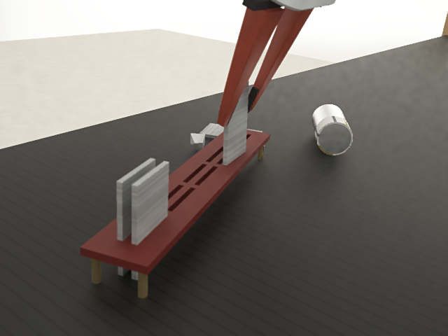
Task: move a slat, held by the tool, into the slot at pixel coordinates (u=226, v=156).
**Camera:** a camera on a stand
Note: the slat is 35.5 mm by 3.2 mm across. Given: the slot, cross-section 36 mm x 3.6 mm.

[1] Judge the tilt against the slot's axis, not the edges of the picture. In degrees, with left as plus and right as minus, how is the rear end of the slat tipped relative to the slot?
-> +2.7°

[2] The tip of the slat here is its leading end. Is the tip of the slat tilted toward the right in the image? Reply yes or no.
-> yes

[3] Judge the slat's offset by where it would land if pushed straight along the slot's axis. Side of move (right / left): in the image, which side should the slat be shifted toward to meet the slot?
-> Left

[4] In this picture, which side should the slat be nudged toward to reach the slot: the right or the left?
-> It should be nudged toward the left.

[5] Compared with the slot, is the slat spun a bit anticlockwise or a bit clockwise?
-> clockwise

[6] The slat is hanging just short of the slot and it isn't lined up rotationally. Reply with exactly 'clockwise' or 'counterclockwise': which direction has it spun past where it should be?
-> clockwise

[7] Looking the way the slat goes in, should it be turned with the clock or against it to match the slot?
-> Against it
